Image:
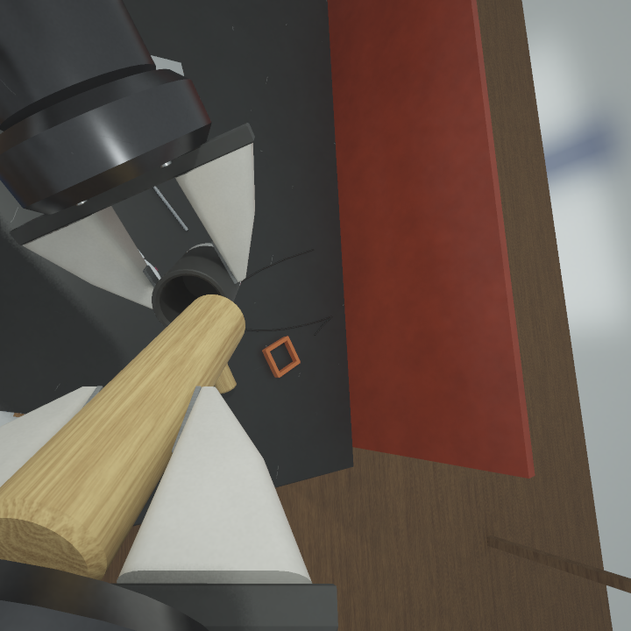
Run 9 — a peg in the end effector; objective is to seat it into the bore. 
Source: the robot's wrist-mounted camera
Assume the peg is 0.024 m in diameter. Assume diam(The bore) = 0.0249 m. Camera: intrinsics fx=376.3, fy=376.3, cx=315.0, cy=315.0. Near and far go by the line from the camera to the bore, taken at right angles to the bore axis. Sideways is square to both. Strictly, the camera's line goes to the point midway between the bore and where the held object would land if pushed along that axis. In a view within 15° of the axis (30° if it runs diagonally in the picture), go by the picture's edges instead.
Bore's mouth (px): [190, 305]
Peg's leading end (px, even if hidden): [217, 320]
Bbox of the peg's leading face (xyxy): [193, 297, 241, 342]
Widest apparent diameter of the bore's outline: 64 px
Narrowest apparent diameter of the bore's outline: 55 px
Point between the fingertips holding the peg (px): [151, 392]
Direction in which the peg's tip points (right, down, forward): [0.08, -0.40, 0.91]
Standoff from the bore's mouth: 2 mm
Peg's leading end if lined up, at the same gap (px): [189, 307]
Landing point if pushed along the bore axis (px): [218, 318]
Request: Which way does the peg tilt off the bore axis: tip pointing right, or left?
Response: Right
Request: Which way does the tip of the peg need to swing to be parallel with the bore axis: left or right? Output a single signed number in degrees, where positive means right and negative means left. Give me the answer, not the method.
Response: -7
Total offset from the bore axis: 12 mm
